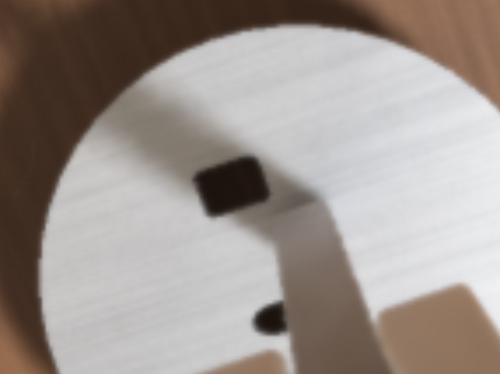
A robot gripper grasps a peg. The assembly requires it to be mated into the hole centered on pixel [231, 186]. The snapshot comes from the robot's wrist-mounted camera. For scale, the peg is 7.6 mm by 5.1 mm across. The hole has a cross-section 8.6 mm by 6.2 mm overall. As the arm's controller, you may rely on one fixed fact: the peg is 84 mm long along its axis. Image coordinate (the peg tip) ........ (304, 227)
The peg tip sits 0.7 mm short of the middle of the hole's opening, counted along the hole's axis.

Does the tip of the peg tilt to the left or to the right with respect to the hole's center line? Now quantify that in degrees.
left, 8.1°

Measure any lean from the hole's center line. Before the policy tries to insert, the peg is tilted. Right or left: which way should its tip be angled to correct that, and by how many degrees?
Right, 8.1 degrees

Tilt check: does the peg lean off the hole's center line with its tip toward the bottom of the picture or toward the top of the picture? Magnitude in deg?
down, 2.8°

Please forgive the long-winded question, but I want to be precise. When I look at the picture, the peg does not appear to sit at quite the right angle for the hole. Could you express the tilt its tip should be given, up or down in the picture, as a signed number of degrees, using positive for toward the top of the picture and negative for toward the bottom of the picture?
+2.8°

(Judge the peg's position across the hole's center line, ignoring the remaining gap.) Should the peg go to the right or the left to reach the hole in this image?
The left

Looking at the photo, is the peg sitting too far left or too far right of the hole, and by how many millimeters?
Too far right, 9.1 mm

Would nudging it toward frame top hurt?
No

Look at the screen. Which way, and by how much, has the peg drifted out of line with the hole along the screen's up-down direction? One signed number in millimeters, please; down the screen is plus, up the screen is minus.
+4.6 mm

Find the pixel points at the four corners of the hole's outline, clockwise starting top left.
(190, 174), (256, 152), (273, 199), (207, 220)

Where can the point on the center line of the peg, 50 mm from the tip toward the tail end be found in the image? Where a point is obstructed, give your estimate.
(330, 323)

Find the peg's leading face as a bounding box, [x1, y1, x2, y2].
[268, 197, 340, 256]

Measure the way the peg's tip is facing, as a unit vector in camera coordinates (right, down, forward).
[-0.02, -0.22, 0.98]

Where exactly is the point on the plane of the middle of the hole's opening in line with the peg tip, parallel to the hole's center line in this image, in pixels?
(305, 225)

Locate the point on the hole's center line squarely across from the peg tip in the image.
(230, 187)

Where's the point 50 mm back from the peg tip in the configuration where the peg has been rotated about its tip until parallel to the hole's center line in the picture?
(254, 348)
